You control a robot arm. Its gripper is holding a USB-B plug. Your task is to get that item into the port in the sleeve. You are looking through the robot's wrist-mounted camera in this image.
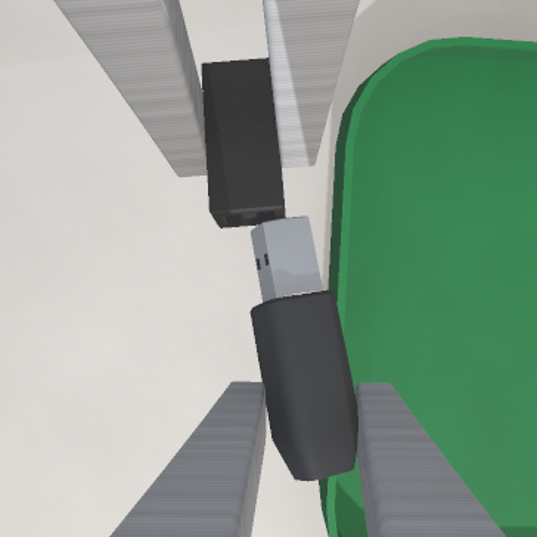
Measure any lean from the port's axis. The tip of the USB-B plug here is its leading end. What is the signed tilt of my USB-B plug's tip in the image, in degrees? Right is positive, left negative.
-5.9°
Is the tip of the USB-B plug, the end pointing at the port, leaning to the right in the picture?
No
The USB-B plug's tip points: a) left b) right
a
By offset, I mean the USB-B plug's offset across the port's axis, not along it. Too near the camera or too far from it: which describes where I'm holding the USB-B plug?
Too far from it.
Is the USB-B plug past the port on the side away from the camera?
Yes
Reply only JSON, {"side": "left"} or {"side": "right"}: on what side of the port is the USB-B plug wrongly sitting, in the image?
{"side": "right"}
